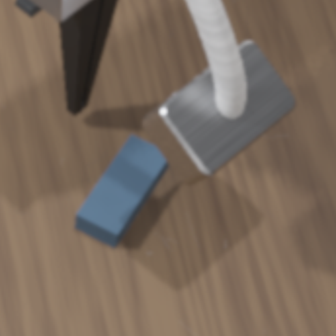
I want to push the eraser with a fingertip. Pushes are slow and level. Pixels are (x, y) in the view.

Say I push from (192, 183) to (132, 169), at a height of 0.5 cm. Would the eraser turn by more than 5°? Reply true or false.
true
